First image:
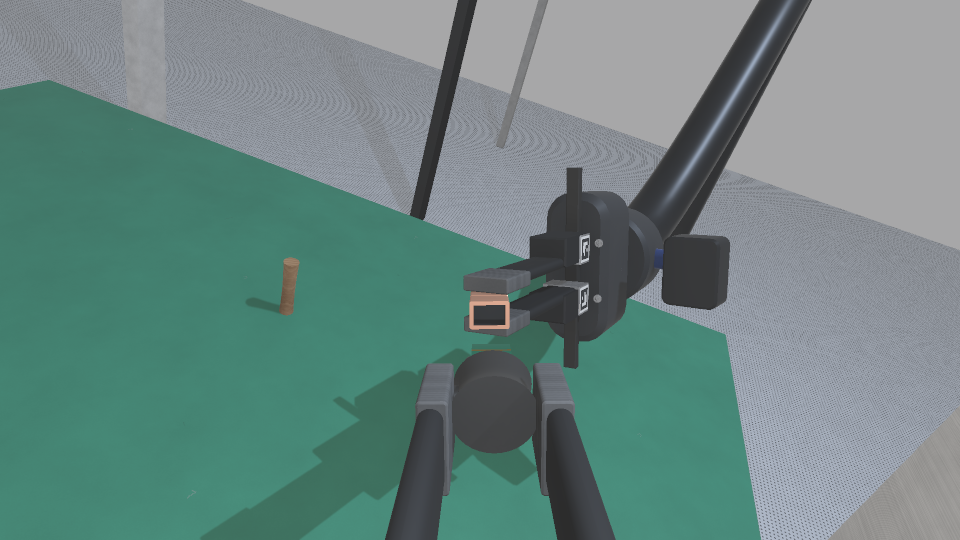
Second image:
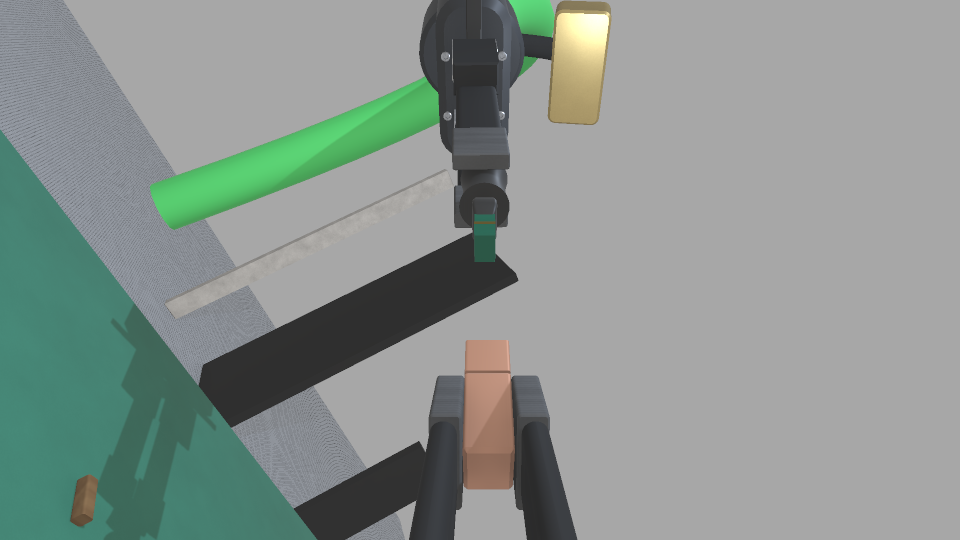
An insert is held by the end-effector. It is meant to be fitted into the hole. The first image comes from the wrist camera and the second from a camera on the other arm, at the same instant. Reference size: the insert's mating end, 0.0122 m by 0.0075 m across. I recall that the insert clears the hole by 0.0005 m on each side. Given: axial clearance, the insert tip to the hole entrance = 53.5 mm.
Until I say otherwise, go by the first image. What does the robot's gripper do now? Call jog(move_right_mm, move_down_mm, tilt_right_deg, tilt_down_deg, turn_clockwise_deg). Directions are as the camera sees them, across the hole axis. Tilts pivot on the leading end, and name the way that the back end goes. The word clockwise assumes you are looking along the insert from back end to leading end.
jog(0.0, -0.3, 0, 0, 0)
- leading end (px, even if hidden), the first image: x=490, y=354
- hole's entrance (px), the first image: x=489, y=315
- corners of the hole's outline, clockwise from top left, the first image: x=473, y=305, x=505, y=305, x=505, y=325, x=473, y=325
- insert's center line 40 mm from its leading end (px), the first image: x=493, y=401
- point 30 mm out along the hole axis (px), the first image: x=490, y=334
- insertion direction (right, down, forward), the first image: [0.01, -0.16, 0.99]
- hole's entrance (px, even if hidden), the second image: x=487, y=360
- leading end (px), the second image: x=484, y=248
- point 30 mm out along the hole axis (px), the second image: x=486, y=291
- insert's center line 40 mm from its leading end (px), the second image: x=484, y=190
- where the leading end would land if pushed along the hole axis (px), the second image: x=486, y=360
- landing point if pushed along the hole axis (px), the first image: x=489, y=315

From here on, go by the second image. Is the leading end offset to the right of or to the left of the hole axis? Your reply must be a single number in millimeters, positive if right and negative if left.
-0.3
